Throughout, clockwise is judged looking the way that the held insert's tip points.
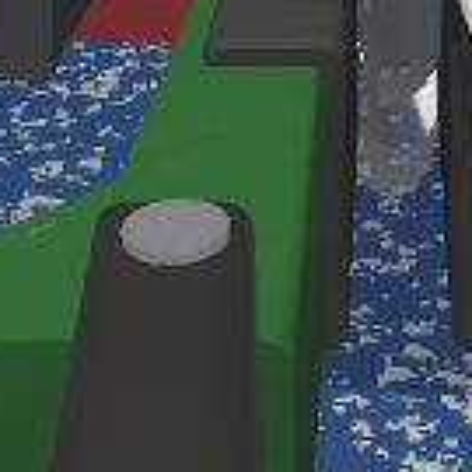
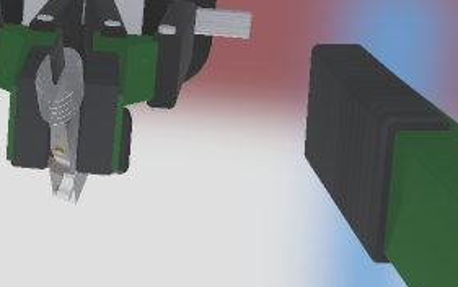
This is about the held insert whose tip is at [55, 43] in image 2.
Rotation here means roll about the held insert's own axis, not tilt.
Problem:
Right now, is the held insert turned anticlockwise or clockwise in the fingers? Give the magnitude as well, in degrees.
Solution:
16.8 deg anticlockwise
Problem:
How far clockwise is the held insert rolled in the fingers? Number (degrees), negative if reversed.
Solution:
-16.8
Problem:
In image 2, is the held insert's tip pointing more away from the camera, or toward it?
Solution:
toward
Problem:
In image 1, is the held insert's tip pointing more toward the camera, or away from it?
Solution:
away
